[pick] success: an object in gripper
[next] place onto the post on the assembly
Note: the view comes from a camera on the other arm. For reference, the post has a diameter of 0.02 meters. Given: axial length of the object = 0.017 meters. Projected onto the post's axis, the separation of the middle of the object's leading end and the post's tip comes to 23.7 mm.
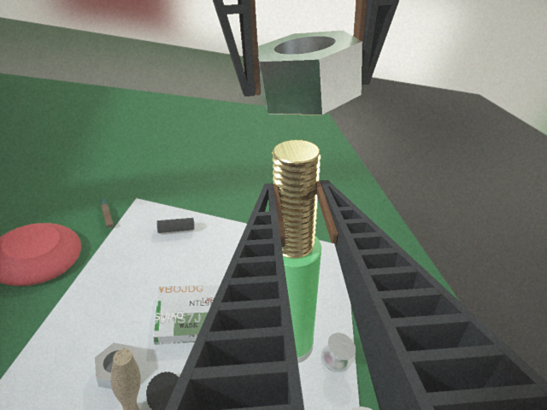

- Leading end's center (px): (308, 95)
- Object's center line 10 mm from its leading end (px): (306, 66)
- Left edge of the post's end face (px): (274, 149)
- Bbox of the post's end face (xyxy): [274, 140, 318, 161]
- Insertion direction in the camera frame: [0.02, 0.79, 0.61]
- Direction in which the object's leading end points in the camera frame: [0.14, 0.77, 0.62]
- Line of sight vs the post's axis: 61.8 deg
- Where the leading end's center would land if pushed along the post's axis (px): (306, 154)

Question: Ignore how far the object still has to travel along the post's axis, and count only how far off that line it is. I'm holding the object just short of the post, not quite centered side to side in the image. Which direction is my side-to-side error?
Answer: Rightward.

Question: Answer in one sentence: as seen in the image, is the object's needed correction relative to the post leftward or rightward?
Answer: Its needed correction is leftward.

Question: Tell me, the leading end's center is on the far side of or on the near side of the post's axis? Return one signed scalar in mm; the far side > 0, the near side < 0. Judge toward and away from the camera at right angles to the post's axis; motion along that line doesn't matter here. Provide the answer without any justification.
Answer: -3.0

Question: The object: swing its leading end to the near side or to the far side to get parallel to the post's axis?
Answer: Near side

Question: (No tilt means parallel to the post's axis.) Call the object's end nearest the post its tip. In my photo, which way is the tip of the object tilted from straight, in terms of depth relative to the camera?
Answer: Away from the camera
